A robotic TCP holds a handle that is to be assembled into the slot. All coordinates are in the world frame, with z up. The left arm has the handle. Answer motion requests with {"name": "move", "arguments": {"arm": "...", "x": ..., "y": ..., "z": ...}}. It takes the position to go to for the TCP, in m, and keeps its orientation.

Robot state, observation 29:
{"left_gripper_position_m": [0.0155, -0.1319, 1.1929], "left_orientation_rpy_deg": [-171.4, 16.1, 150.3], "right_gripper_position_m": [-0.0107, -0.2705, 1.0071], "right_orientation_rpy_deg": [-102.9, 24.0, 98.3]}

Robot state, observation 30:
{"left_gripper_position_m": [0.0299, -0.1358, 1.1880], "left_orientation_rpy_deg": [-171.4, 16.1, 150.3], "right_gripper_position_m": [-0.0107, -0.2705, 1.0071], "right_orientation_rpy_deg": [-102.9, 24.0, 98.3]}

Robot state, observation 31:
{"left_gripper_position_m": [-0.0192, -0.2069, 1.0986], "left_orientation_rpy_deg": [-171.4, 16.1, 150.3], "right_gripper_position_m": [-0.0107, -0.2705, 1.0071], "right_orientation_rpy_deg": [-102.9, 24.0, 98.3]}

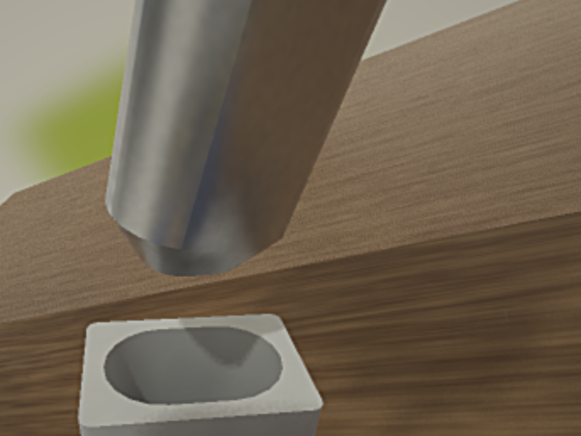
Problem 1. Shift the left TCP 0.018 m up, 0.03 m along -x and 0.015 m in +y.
{"name": "move", "arguments": {"arm": "left", "x": -0.0492, "y": -0.1919, "z": 1.1166}}

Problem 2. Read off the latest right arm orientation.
[-102.9, 24.0, 98.3]
